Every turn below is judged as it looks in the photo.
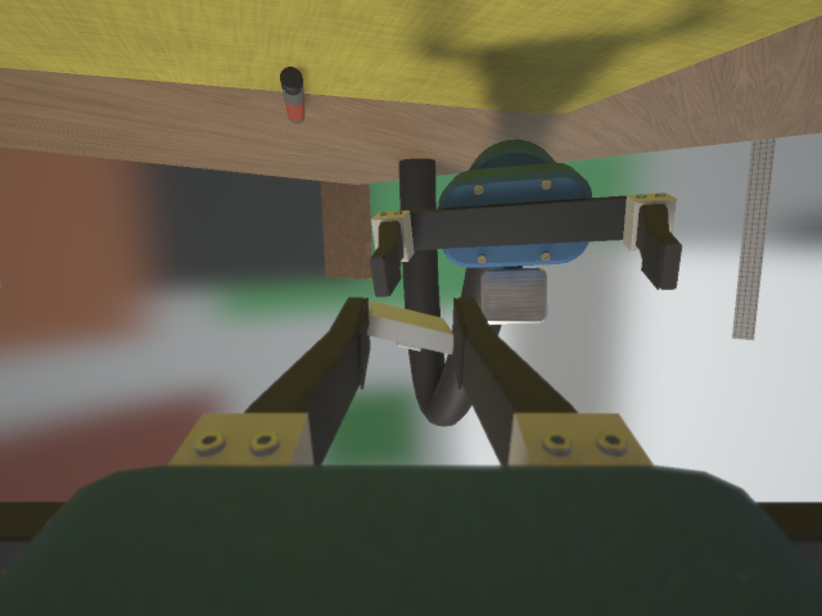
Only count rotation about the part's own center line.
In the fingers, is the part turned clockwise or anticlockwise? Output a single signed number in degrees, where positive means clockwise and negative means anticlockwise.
17
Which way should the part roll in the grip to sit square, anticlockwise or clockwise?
Anticlockwise
